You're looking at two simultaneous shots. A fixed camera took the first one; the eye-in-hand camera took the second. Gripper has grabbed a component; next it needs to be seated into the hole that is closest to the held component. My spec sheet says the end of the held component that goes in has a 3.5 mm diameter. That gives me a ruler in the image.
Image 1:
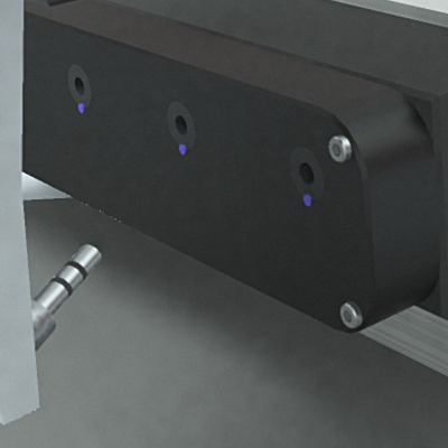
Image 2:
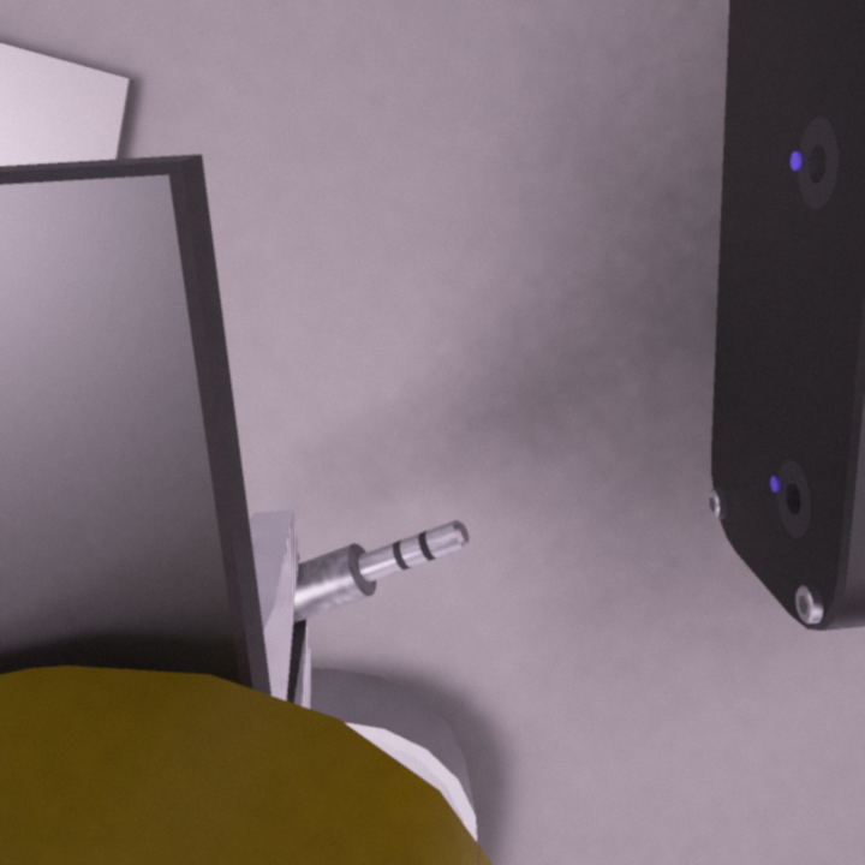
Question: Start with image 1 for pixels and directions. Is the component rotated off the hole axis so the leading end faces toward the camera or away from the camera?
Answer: away
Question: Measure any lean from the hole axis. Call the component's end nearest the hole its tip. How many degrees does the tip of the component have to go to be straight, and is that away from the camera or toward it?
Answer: 15°, toward the camera
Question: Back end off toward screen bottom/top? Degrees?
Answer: Toward screen bottom, 24°
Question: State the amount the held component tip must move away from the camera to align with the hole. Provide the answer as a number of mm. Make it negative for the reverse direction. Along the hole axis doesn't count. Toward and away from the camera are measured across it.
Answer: +0.5
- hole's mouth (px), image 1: [307, 173]
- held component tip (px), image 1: [93, 251]
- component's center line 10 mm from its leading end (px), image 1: [52, 297]
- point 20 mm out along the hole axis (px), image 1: [205, 209]
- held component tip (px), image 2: [464, 532]
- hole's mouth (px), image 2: [793, 498]
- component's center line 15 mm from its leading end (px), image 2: [355, 572]
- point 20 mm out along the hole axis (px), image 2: [629, 513]
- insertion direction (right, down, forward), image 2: [0.99, -0.08, 0.07]
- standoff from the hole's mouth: 39.7 mm
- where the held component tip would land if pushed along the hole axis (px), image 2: [792, 503]
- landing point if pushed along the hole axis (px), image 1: [309, 175]
